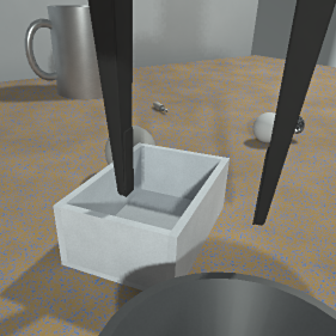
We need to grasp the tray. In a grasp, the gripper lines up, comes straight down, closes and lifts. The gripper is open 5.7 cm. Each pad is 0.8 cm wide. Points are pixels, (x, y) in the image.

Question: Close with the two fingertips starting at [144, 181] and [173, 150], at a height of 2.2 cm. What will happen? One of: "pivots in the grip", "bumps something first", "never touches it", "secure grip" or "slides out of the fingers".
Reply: secure grip
